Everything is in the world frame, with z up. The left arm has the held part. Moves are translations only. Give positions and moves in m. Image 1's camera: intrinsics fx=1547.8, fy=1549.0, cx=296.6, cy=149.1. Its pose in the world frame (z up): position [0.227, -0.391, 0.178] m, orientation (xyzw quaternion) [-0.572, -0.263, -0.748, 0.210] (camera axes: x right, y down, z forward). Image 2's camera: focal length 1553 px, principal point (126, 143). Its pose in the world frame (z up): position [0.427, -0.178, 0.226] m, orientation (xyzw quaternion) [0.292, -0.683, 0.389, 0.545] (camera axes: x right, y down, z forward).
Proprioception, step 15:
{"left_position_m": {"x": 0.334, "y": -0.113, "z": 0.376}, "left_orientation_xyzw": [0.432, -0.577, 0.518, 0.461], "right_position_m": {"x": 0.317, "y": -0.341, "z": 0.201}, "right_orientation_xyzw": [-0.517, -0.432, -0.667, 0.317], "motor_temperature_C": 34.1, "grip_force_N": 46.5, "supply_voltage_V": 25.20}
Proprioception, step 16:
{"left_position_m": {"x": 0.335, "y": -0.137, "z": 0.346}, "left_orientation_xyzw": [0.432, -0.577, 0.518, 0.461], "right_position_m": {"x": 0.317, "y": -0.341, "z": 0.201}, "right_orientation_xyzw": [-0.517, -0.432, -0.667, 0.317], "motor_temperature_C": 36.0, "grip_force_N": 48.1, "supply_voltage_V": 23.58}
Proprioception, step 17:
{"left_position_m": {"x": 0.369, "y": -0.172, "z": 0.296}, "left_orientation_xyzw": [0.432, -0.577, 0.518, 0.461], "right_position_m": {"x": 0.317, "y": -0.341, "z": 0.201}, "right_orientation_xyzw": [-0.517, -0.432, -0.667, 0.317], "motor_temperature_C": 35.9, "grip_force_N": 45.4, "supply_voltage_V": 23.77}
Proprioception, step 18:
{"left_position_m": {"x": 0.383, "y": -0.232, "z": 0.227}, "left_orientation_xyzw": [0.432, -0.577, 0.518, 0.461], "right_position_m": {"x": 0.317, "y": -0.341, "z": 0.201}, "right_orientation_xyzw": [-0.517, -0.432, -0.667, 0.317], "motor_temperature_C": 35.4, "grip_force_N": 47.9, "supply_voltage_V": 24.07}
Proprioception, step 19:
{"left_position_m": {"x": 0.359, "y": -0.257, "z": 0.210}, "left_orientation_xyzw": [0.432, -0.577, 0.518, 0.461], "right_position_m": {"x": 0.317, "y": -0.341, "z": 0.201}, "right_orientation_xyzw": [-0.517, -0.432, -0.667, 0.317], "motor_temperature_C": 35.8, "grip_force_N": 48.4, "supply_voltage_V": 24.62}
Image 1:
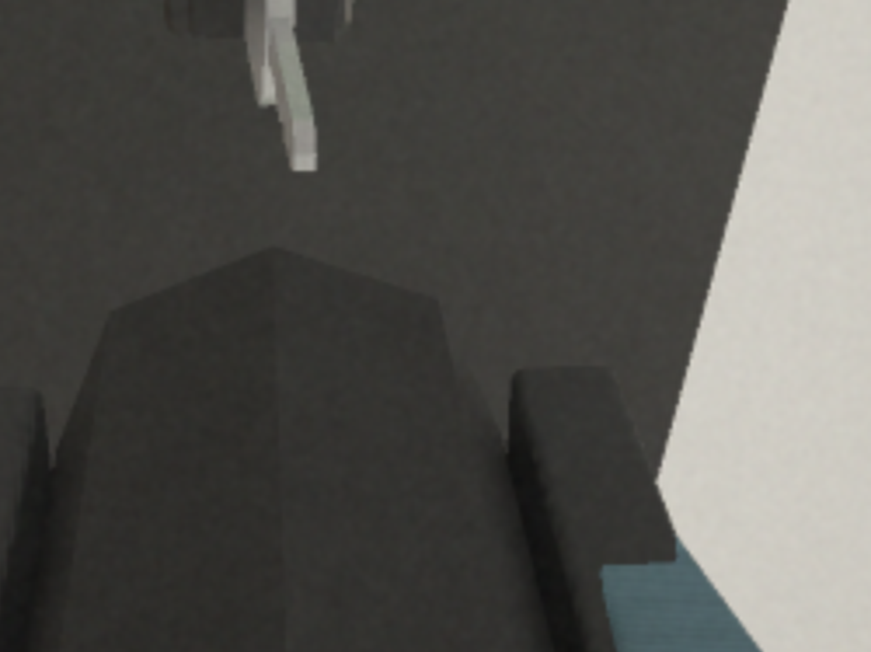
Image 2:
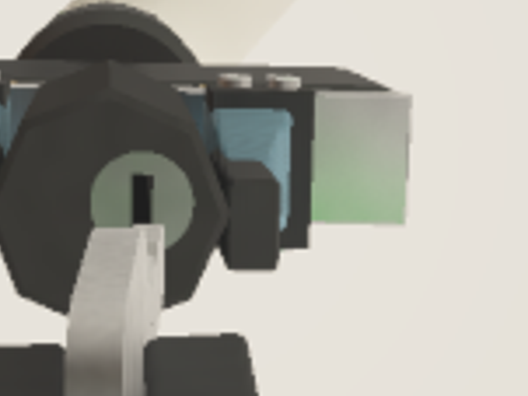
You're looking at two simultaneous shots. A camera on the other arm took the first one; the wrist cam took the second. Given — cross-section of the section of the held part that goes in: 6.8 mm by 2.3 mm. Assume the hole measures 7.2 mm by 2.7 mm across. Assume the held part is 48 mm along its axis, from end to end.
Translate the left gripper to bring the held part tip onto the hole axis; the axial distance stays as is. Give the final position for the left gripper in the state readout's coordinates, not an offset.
{"x": 0.354, "y": -0.255, "z": 0.209}

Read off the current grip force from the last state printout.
48.4 N

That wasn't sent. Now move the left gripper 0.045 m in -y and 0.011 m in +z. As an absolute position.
{"x": 0.359, "y": -0.302, "z": 0.221}
